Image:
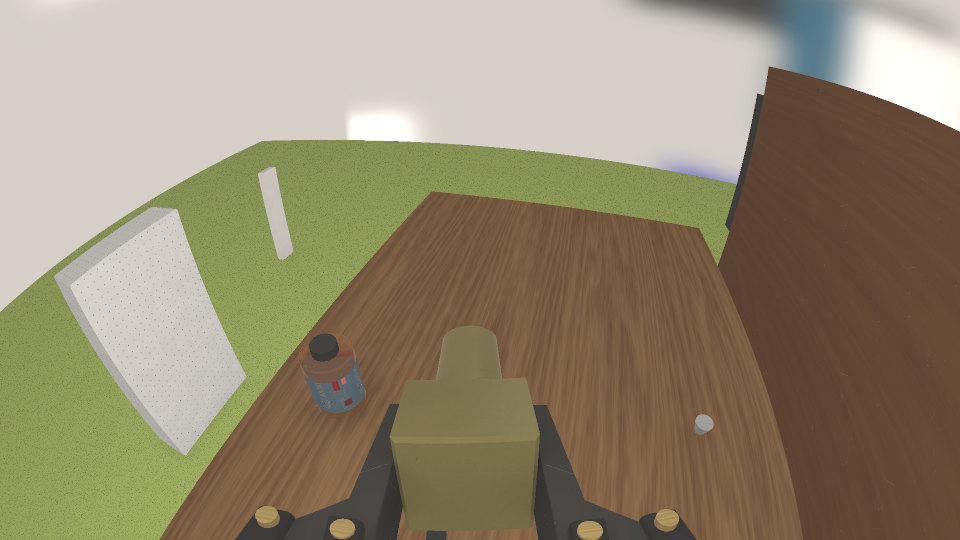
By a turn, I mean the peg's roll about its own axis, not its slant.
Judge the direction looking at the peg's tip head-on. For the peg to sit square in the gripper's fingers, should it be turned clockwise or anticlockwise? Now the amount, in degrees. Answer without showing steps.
anticlockwise, 2 deg
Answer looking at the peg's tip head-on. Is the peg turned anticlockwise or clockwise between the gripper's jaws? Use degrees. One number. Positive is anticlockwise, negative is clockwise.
-2
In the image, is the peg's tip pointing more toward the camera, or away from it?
away
